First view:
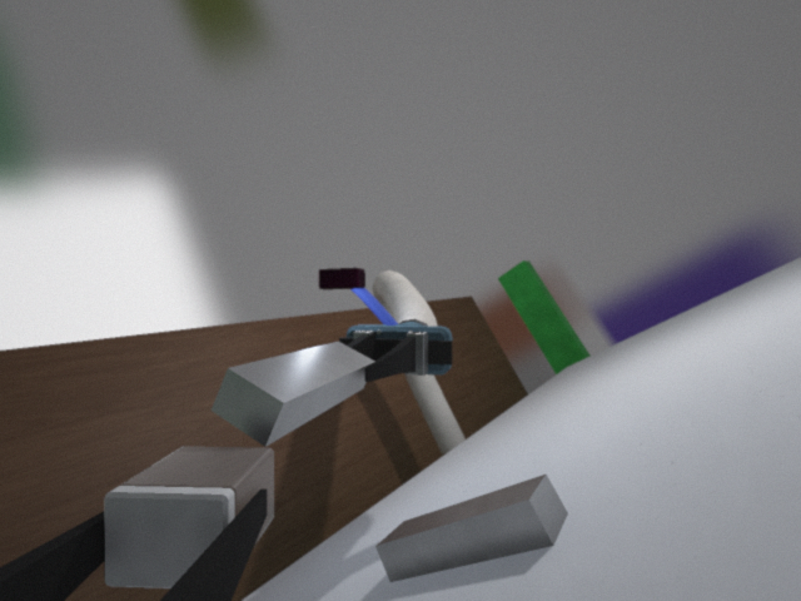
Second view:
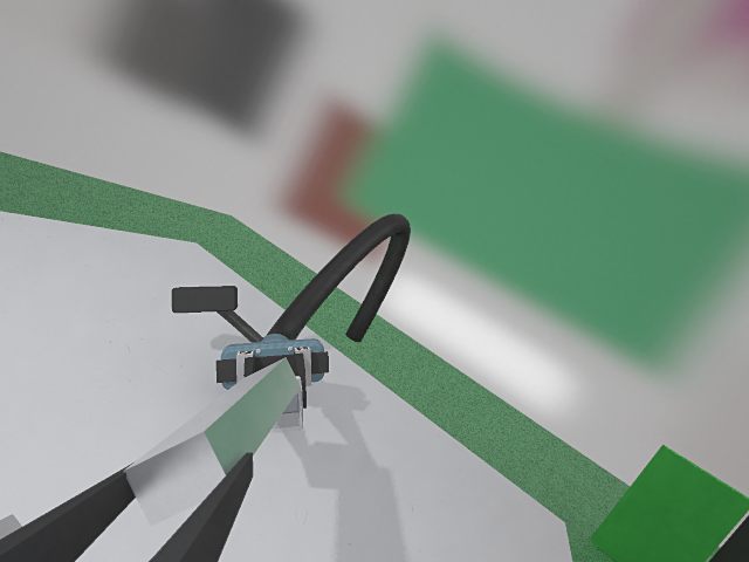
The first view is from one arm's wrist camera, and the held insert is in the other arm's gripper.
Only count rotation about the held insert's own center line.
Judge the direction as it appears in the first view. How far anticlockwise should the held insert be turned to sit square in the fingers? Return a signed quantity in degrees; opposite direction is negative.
25
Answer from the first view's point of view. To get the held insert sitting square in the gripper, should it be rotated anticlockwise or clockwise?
anticlockwise
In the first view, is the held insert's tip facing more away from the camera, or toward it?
toward
